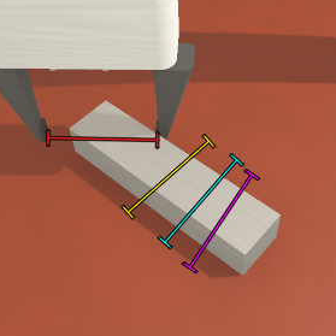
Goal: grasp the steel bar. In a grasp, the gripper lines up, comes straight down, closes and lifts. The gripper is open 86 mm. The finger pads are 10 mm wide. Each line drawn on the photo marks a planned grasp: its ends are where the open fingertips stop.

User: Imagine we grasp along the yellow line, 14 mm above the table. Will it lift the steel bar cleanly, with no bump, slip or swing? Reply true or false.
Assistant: true
